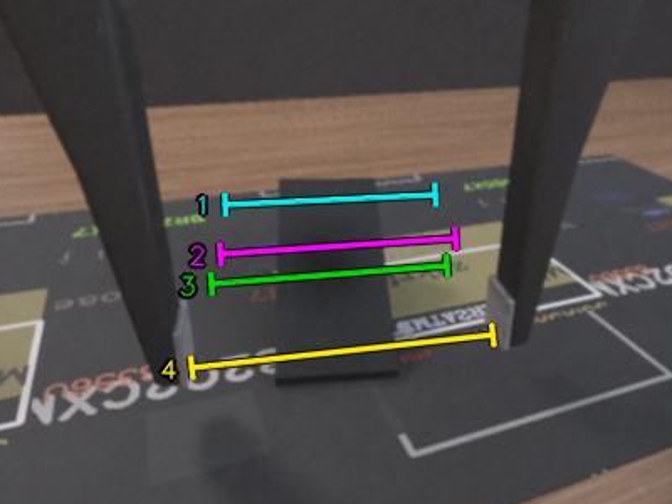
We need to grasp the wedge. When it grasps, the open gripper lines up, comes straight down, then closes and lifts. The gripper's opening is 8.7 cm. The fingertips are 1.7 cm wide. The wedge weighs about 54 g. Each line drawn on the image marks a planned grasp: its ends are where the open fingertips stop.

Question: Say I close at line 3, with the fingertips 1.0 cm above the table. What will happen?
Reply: It's held firmly, and lifts cleanly.
